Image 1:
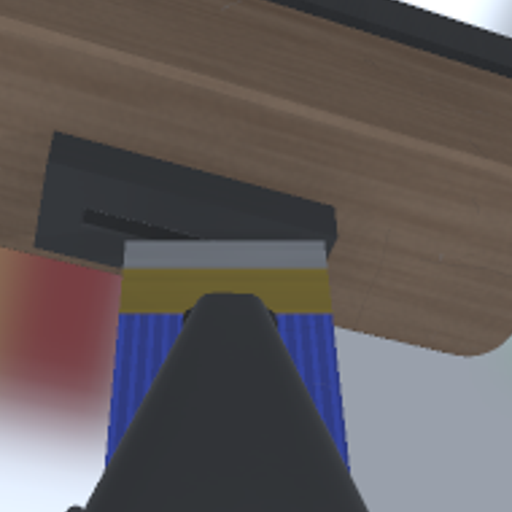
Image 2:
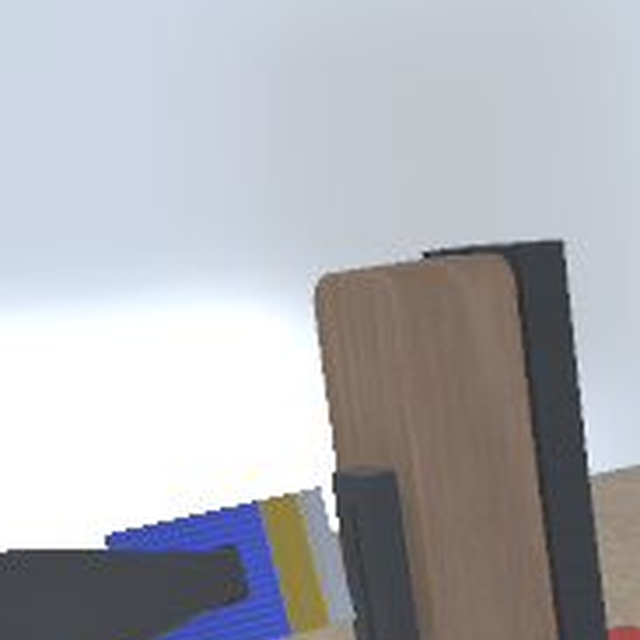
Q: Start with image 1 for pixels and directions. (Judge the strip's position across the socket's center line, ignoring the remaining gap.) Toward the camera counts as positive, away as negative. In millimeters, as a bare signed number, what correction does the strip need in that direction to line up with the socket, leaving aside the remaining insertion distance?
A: -1.6
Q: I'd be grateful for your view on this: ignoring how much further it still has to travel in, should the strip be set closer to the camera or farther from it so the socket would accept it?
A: farther
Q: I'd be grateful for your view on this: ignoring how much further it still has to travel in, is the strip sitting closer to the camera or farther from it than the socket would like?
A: closer
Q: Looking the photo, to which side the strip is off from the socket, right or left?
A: Right
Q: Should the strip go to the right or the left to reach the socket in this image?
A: The left
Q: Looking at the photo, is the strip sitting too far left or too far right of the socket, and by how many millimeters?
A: Too far right, 4.0 mm
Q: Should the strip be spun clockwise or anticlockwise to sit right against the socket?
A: clockwise
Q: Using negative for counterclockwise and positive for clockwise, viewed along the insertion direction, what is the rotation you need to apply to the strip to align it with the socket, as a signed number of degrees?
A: +16°
